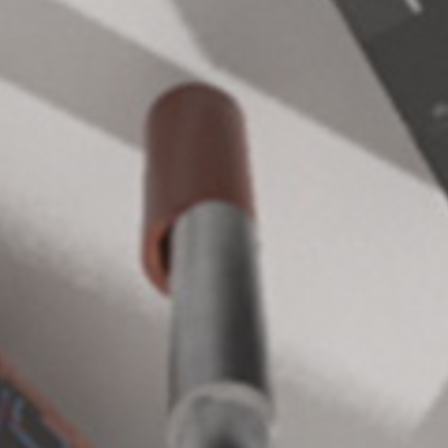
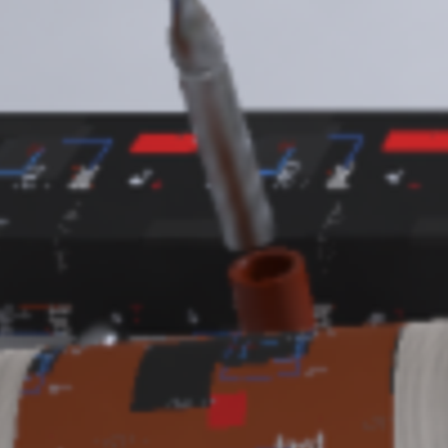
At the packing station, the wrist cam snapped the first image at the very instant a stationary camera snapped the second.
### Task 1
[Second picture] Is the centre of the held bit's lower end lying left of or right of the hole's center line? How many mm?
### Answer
Left, 1.9 mm
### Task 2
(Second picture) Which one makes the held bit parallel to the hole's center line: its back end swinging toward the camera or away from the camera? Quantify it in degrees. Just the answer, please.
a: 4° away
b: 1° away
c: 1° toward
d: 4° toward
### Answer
d
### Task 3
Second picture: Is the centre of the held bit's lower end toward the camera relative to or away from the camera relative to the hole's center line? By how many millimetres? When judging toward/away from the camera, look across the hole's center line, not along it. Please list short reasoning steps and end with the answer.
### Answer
The second picture: leading end at (252, 242), hole at (266, 266)
The first picture: leading end at (215, 238), hole at (200, 255)
Let g be the gap along the axis, d the offset away from the second picture's camera, and s the offset to the right in the second picture
s ≈ -1.9 mm
In the second picture it looks 6.0 mm out along the axis: 0.89 g + 0.46 d = 6.0
In the first picture it looks -2.1 mm out along the axis: 0.54 g - 0.64 d + 0.55 s = -2.1
Solving: g = 4.1 mm, d = 5.1 mm
So: Away, 5.1 mm
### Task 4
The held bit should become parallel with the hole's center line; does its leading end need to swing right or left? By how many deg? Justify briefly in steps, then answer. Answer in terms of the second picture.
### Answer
Leading end at (252, 242)
50 mm back along its center line: (194, 39)
If it were straight, that would be at (210, 42)
The difference has a component of 15.9 px left
At about 4.74 px/mm, that's 15.9 / 4.74 = 3.4 mm
Its back end leans asin(3.4 / 50) = 4° that way, so its leading end points right
So: Left, 4°
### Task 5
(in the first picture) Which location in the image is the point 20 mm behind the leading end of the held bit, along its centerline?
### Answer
(218, 316)
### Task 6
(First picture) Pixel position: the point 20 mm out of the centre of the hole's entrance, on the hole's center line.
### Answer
(204, 345)
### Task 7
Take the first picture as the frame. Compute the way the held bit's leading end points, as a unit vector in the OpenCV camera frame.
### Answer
[0.00, -0.31, 0.95]
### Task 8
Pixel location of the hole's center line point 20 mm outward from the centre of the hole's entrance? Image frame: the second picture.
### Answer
(250, 188)
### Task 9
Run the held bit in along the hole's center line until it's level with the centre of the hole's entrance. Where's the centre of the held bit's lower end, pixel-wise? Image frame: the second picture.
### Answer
(255, 257)
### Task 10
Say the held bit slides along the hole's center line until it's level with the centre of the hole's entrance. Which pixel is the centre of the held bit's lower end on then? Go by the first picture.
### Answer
(214, 221)
